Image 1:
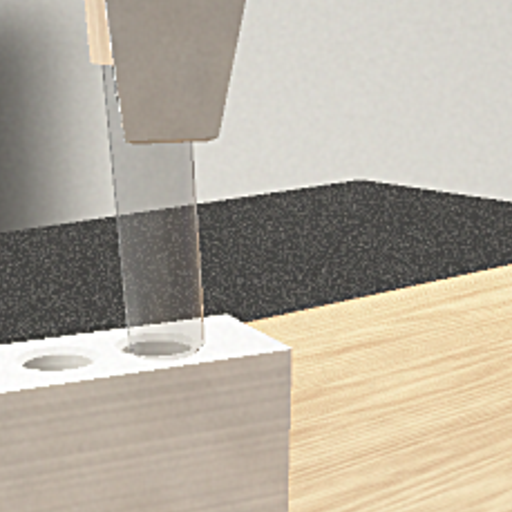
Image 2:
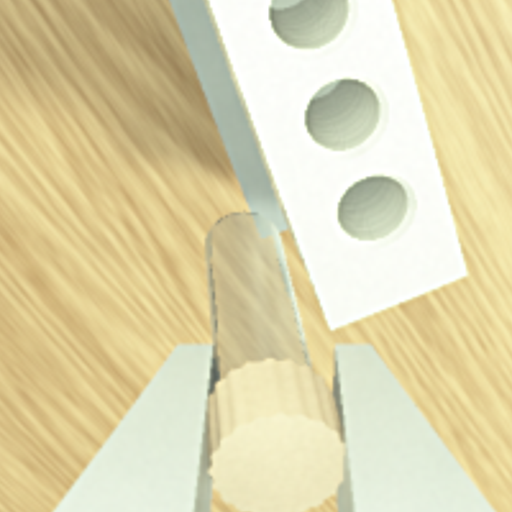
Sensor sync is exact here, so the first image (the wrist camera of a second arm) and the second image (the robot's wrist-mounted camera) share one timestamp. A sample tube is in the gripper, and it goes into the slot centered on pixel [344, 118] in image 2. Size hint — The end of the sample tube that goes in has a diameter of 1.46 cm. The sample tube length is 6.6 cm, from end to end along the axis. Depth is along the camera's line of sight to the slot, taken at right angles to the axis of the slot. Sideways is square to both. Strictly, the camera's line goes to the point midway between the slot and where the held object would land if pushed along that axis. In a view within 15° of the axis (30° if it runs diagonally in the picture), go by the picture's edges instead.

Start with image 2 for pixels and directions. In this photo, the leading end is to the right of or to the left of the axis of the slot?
left
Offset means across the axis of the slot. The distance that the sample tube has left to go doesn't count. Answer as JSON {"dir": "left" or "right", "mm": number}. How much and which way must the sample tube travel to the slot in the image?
{"dir": "right", "mm": 27.8}
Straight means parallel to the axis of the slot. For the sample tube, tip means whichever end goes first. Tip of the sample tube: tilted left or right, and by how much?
Right by 3°
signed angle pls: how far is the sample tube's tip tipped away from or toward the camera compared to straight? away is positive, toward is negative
+5°
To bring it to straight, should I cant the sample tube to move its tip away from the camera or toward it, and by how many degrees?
Tip toward the camera, 5°
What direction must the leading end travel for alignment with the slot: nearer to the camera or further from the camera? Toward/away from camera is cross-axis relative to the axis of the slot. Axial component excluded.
nearer
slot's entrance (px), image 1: (57, 358)
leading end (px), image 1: (167, 348)
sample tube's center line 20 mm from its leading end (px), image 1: (159, 246)
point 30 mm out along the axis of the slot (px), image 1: (48, 213)
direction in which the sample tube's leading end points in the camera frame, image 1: [0.09, 0.87, 0.48]
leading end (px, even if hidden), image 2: (242, 244)
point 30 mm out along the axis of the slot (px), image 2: (391, 188)
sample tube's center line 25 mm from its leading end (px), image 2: (253, 311)
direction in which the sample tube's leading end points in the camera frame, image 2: [-0.10, -0.23, 0.97]
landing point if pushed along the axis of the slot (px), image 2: (236, 225)
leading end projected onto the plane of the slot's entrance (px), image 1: (167, 384)
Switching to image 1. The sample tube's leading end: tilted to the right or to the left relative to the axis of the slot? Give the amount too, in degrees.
3° right
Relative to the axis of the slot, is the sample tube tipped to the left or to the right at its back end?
left
